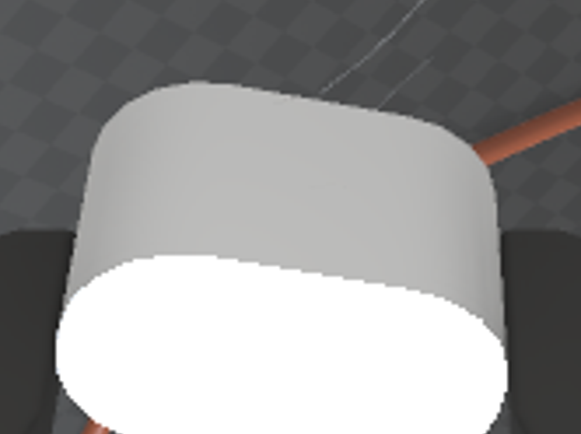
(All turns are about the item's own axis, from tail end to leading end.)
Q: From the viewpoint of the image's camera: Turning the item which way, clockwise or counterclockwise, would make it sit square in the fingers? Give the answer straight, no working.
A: Counterclockwise
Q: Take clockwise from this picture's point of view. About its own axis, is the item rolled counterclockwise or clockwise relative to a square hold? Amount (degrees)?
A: 13° clockwise
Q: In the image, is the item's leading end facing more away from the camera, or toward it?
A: Away
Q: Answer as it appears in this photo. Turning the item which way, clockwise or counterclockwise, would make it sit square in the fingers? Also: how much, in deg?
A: 13° counterclockwise
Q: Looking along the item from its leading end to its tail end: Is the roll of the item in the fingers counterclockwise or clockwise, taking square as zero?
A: Counterclockwise
